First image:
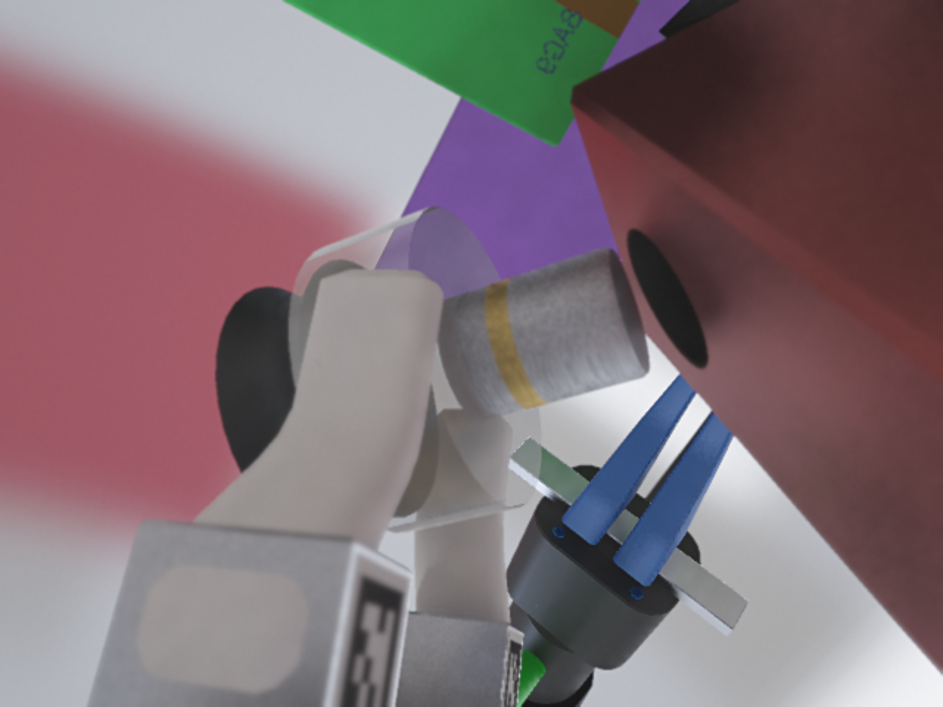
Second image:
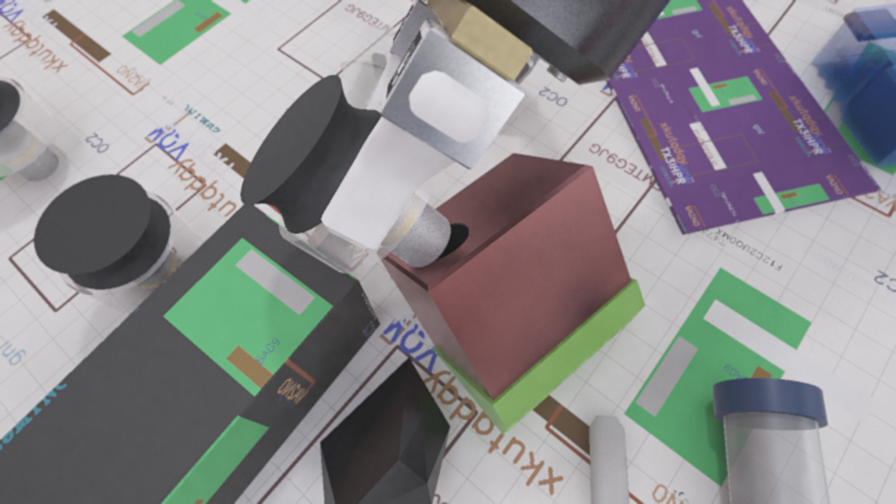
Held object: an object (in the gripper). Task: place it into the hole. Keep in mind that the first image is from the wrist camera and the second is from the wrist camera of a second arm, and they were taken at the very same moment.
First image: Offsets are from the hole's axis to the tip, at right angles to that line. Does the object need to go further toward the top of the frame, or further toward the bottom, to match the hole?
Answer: Further toward the bottom

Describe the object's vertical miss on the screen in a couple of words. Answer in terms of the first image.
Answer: Too far up

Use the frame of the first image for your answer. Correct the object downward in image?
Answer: Yes

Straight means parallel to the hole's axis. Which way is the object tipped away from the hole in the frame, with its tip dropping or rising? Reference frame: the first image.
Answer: dropping

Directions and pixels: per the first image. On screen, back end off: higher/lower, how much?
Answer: Higher, 10.7°

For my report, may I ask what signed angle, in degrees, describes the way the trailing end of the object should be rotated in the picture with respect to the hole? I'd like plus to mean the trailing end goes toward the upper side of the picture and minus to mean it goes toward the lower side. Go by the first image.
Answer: -10.7°

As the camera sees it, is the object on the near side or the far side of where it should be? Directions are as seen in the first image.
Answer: the far side

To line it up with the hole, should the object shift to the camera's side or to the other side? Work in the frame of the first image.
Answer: the camera's side

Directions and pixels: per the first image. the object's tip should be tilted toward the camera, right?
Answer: no

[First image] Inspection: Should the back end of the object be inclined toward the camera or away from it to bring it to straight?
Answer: The back end should be inclined 19.3° toward the camera.

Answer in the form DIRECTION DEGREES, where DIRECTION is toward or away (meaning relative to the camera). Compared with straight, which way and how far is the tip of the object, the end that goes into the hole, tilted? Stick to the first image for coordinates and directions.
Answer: toward 19.3
